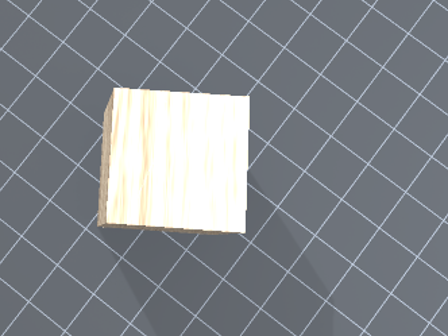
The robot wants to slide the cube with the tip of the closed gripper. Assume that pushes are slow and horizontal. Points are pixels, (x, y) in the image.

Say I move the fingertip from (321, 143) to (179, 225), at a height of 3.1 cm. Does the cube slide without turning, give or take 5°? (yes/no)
no

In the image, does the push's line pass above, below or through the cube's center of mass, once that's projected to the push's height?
Below it

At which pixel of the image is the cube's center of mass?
(167, 166)

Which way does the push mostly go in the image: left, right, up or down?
left
